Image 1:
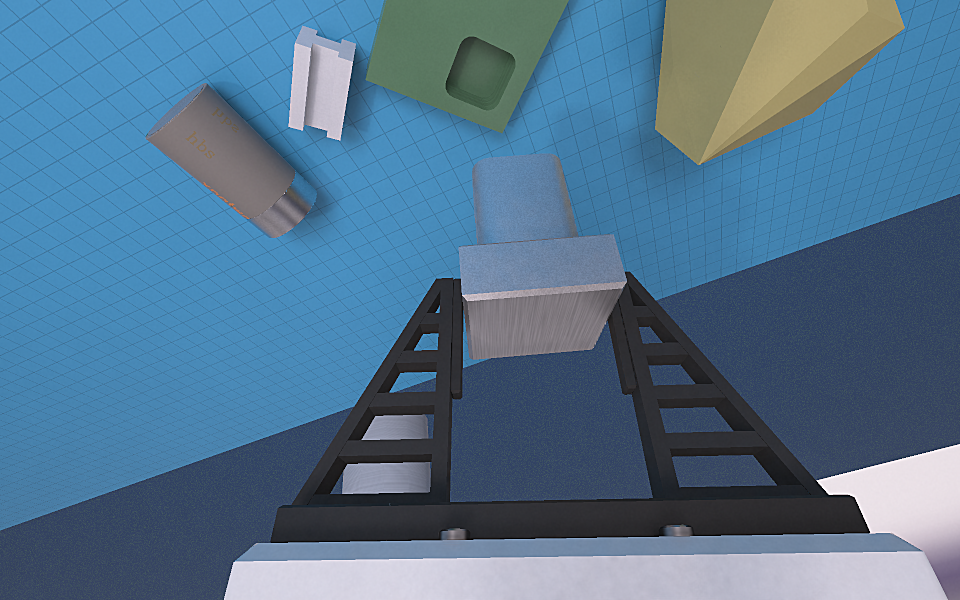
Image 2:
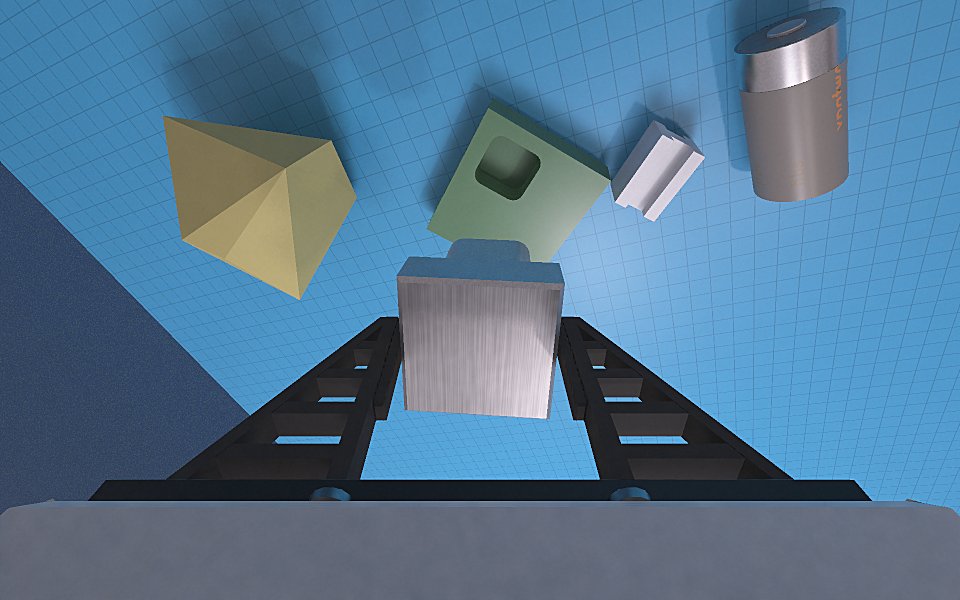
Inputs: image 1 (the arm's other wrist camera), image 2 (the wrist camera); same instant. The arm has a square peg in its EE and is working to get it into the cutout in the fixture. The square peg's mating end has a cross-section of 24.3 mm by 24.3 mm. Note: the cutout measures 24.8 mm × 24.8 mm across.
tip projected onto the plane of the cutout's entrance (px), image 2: [509, 170]
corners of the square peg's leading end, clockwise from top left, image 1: [471, 158], [563, 151], [552, 213], [474, 219]
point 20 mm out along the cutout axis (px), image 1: [487, 95]

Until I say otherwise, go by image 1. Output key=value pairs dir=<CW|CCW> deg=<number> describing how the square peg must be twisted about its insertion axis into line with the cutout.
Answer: dir=CW deg=28
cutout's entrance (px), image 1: [480, 75]
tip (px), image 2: [488, 277]

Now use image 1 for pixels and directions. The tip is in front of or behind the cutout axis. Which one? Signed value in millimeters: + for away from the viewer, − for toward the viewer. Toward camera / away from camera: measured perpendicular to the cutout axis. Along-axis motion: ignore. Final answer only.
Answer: -0.8
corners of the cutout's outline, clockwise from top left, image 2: [496, 131], [545, 160], [516, 204], [470, 178]
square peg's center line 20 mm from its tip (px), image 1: [524, 244]
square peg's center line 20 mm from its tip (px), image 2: [484, 305]

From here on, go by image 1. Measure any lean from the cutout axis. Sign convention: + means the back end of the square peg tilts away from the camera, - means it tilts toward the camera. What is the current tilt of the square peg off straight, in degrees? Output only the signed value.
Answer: +12

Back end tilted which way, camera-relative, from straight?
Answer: Away from the camera.
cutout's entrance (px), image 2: [507, 169]
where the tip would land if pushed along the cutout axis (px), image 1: [477, 74]
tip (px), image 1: [515, 188]

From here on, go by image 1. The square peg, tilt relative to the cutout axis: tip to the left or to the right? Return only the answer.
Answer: right

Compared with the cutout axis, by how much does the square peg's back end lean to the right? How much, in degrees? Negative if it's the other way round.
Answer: -7
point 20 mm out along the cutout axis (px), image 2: [503, 187]
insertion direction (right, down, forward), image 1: [-0.13, -0.72, 0.68]

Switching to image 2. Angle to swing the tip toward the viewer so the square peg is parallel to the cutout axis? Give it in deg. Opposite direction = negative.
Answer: 14

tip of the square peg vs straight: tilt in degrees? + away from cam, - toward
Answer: +14°

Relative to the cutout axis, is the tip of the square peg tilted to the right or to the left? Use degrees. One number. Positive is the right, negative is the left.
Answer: -1
